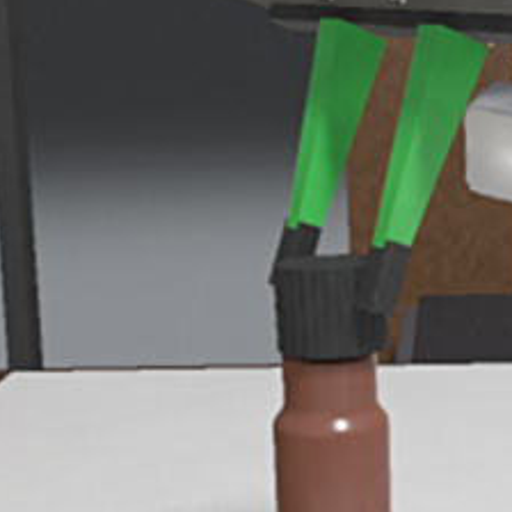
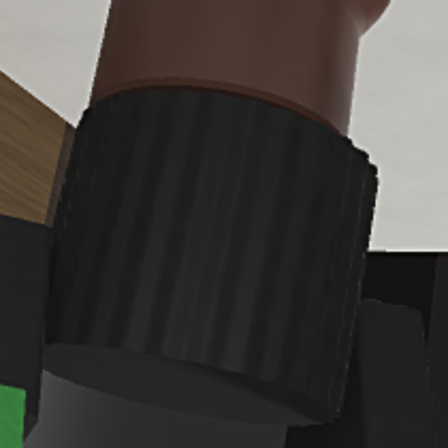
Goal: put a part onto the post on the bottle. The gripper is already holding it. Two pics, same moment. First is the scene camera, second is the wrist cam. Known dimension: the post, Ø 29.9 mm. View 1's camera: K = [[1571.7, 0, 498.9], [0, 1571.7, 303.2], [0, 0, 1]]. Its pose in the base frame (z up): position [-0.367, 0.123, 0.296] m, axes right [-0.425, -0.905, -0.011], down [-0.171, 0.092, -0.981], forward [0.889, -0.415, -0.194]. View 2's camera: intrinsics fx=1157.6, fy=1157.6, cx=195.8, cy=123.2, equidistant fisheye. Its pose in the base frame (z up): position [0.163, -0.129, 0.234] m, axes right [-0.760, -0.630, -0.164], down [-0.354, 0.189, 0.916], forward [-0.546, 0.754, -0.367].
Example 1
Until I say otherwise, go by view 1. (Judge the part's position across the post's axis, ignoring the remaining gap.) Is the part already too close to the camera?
Yes
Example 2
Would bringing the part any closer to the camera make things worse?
Yes
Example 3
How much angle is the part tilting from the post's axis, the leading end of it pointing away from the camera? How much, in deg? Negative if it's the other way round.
-2
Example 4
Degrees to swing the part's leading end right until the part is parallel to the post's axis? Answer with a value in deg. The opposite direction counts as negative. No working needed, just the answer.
-1
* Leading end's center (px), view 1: [333, 347]
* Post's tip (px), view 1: [328, 353]
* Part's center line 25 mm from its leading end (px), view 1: [329, 268]
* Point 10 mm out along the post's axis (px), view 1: [327, 321]
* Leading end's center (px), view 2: [227, 157]
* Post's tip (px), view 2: [215, 138]
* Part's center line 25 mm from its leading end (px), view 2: [183, 371]
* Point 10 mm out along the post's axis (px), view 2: [200, 221]
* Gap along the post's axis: 2.0 mm
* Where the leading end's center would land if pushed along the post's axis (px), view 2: [230, 141]
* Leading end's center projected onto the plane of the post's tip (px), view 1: [333, 353]
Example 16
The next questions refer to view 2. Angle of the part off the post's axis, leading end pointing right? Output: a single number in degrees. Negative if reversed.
2
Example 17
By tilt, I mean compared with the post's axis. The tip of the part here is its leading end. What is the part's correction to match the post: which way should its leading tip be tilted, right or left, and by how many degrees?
Left, 2 degrees
